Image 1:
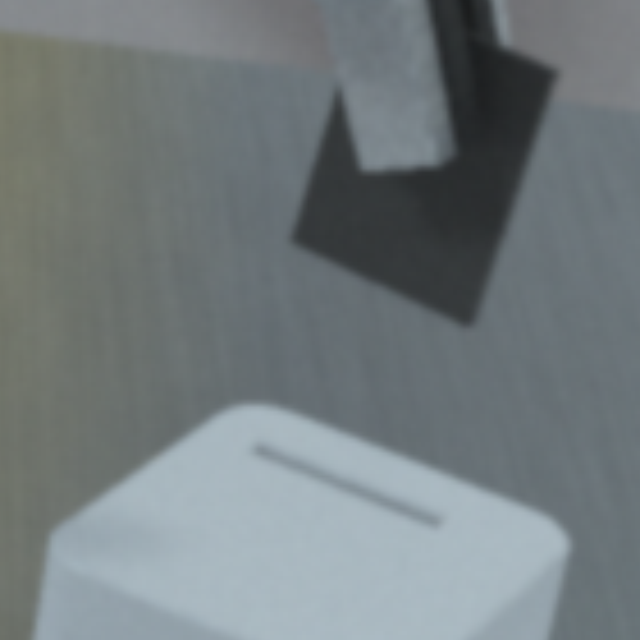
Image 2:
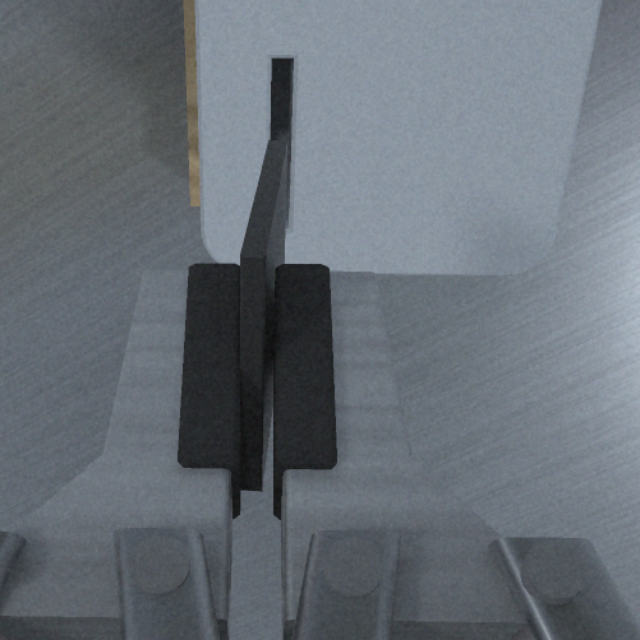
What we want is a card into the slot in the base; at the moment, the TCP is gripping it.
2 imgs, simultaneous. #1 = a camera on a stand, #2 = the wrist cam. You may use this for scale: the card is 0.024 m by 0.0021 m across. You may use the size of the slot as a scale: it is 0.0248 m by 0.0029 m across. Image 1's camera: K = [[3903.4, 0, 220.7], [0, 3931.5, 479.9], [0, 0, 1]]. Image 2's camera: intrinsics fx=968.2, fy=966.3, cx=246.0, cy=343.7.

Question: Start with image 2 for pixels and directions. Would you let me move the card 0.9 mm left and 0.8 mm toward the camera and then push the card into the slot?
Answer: Not yet. That move goes the wrong way. Swing the card's rear end 4.2° right and 4.9° away from the camera, pivoting on its leading end. Shift the card 0.9 mm right and 0.8 mm toward the camera. Then guide it straight in.
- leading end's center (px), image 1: (381, 283)
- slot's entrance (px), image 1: (345, 482)
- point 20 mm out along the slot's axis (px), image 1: (376, 331)
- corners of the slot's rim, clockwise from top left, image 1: (249, 449), (260, 440), (444, 516), (433, 525)
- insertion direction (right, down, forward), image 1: [-0.16, 0.87, 0.47]
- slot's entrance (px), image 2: (280, 149)
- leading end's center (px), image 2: (276, 240)
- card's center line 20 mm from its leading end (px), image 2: (262, 319)
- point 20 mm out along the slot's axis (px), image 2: (283, 212)
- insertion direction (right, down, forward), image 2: [0.02, -0.55, 0.83]
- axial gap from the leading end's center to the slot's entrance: 25.5 mm
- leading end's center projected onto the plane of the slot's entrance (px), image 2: (274, 155)
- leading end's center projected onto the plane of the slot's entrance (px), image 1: (342, 477)
